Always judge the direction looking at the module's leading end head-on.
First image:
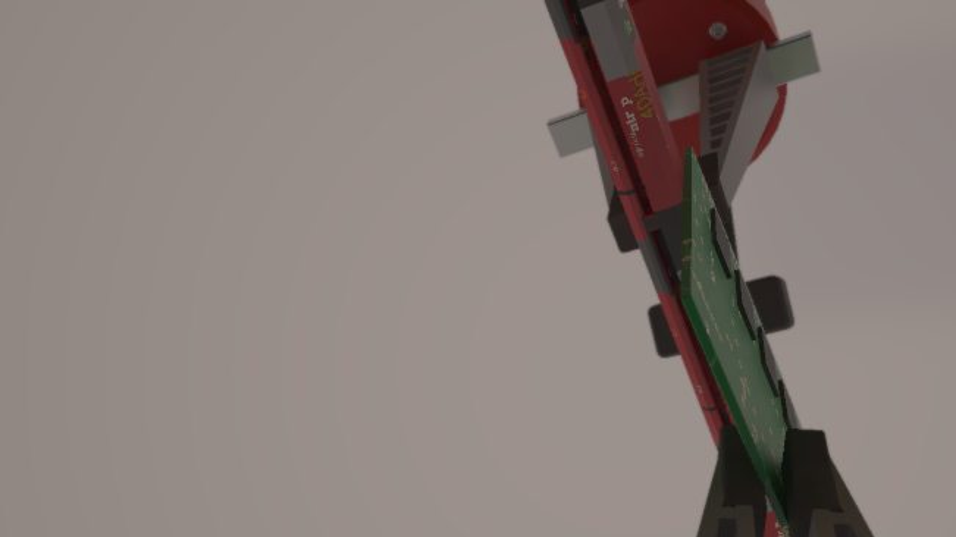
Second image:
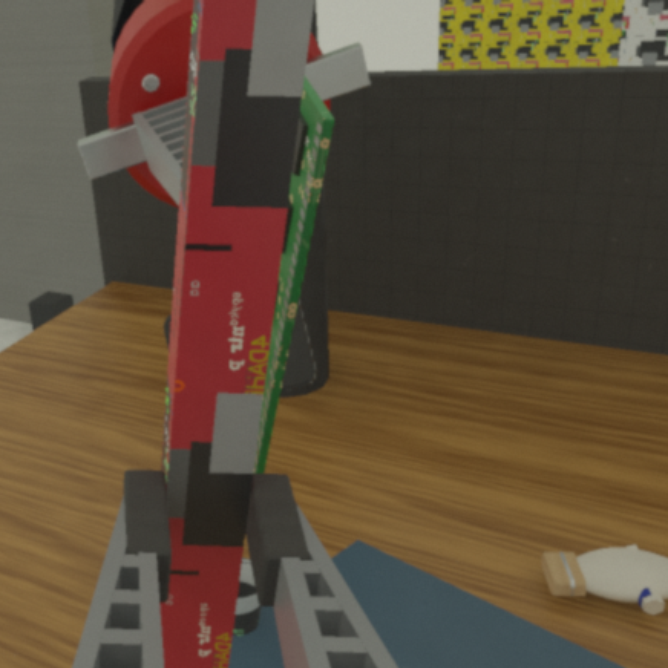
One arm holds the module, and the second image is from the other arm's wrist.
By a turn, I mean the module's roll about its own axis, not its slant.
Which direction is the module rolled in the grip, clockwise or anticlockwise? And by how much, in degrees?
clockwise, 24 deg
